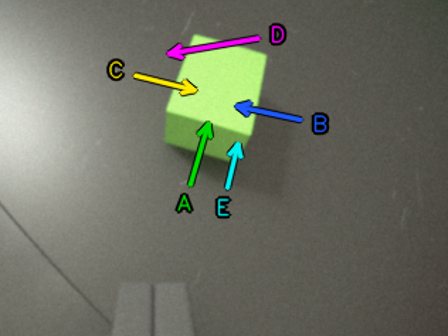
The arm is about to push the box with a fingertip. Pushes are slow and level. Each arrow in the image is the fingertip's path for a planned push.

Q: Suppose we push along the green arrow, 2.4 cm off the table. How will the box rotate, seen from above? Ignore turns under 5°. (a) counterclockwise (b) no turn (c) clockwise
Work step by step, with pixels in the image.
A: The push goes from (190, 184) to (208, 124).
In the image, it goes mostly up.
The center of mass is at (215, 97).
The push's line passes through the center of mass.
Pushing up, through the center of mass, slides it with almost no turn.
Answer: b
